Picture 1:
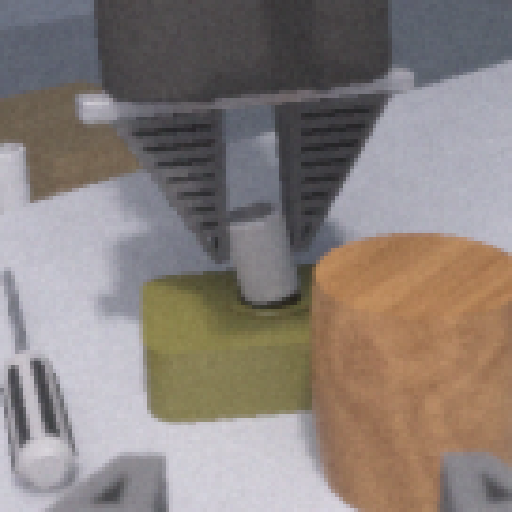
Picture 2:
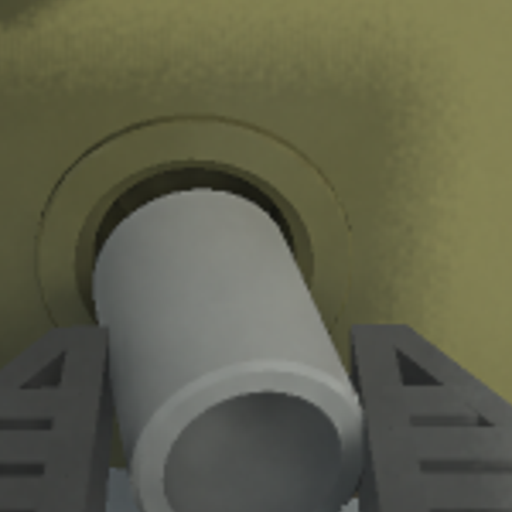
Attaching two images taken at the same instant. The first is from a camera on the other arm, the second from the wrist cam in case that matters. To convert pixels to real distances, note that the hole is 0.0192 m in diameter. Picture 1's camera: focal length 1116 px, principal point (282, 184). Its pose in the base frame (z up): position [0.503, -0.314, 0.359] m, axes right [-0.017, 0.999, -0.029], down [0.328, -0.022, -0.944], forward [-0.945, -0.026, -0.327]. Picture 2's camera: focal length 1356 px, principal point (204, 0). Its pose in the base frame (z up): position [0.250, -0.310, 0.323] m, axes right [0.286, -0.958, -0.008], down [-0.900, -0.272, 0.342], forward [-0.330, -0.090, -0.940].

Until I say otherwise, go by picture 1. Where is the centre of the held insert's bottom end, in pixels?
(271, 288)
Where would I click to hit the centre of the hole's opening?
(270, 293)
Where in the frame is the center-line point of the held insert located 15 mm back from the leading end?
(260, 245)
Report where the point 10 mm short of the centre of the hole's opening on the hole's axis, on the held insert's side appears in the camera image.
(269, 264)
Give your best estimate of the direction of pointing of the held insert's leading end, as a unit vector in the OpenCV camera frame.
[0.22, 0.91, 0.35]
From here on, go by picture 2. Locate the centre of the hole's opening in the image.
(193, 267)
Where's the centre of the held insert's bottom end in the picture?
(192, 278)
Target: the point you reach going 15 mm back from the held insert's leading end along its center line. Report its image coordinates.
(224, 378)
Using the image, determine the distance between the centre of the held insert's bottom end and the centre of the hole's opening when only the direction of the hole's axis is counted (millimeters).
1.9
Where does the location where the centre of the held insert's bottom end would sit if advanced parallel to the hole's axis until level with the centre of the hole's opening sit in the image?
(192, 267)
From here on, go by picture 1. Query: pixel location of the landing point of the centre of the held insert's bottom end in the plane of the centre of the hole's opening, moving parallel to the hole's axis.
(271, 293)
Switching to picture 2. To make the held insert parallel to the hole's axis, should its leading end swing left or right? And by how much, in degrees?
11 degrees right
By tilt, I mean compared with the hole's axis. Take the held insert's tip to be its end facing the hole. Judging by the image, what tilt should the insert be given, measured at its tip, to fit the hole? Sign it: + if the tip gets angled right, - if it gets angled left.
11°
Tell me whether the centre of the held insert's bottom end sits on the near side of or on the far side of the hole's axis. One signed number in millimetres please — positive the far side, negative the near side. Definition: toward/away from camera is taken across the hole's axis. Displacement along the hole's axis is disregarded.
0.0
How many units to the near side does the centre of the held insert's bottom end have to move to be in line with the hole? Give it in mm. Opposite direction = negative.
0.0
